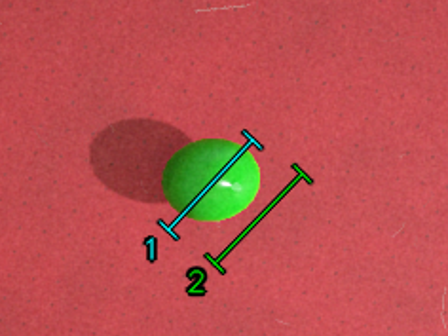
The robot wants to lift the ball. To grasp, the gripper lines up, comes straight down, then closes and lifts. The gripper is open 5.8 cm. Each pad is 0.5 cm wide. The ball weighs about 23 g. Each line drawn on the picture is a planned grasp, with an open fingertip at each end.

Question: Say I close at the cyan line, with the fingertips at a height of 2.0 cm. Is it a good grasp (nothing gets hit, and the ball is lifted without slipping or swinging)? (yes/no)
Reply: yes
